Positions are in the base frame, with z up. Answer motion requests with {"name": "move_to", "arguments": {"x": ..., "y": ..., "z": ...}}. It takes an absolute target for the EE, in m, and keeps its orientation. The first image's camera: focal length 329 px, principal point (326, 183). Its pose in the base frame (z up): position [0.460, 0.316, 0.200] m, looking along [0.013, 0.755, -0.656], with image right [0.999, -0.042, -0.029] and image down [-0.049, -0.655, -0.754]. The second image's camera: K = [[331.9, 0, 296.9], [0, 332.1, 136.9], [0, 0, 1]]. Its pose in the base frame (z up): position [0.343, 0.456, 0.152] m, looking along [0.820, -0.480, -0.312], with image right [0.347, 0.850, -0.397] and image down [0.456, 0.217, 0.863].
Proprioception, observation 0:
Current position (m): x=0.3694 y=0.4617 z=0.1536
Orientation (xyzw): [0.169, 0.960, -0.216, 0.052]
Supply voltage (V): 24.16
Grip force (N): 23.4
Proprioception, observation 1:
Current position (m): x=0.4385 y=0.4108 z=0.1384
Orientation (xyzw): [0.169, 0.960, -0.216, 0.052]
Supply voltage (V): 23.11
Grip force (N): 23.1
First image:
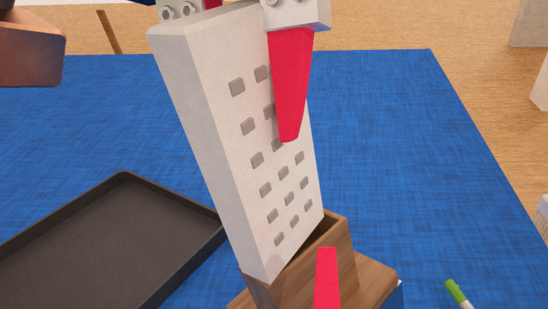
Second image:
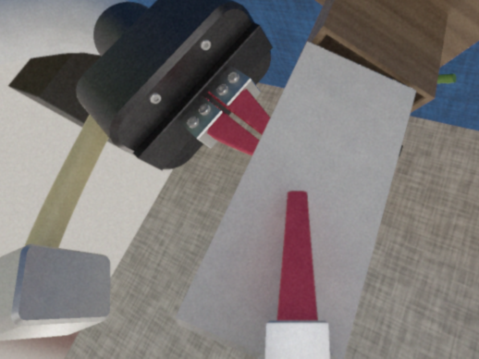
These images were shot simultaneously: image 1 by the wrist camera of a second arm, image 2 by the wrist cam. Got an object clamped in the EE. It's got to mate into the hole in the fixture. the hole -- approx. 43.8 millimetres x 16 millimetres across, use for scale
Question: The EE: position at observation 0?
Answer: x=0.3694 y=0.4617 z=0.1536

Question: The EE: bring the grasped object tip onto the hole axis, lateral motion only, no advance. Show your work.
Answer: Now at x=0.4385 y=0.4108 z=0.1384
Move by x=0.0034 y=0.0025 z=0.0002
x: 0.4385 + 0.0034 = 0.4419
y: 0.4108 + 0.0025 = 0.4133
z: 0.1384 + 0.0002 = 0.1386
Answer: {"name": "move_to", "arguments": {"x": 0.4419, "y": 0.4133, "z": 0.1386}}
